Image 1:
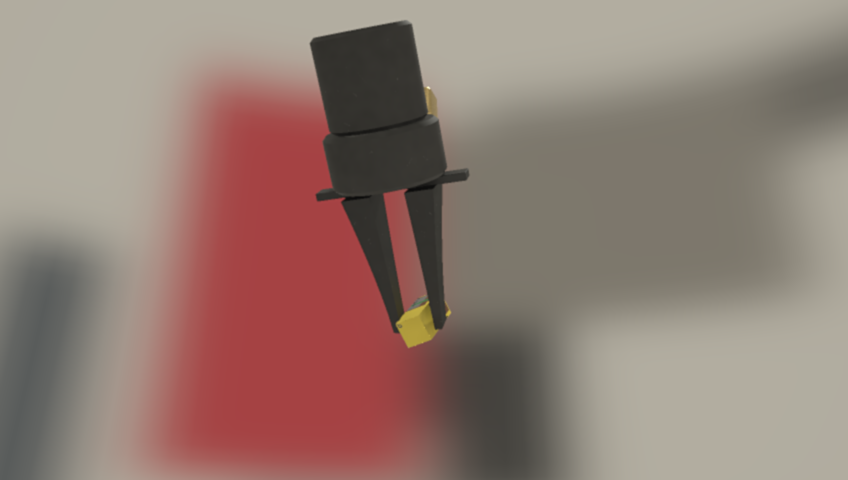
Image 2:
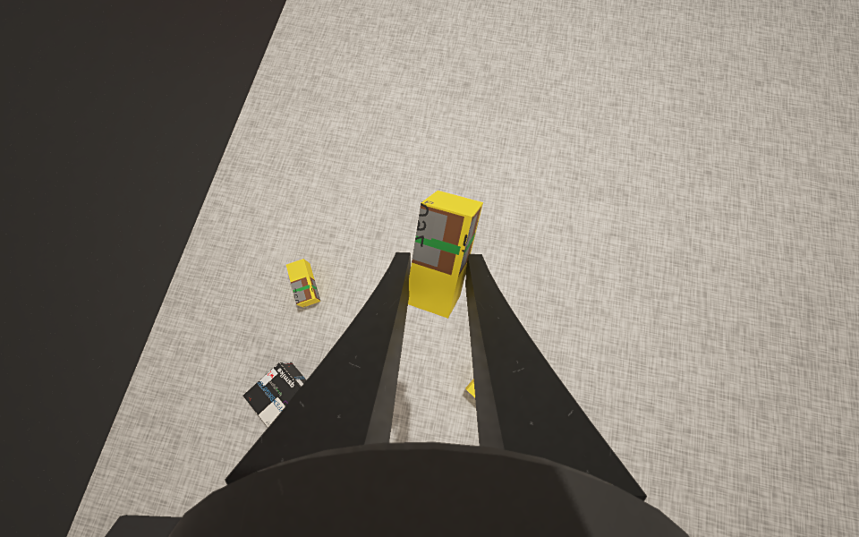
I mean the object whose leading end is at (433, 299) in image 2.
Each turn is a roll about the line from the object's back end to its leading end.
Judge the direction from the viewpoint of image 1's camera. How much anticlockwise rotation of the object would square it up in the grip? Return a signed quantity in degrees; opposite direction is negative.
-18
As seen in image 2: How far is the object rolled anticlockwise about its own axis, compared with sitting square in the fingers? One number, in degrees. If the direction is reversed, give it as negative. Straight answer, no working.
-18
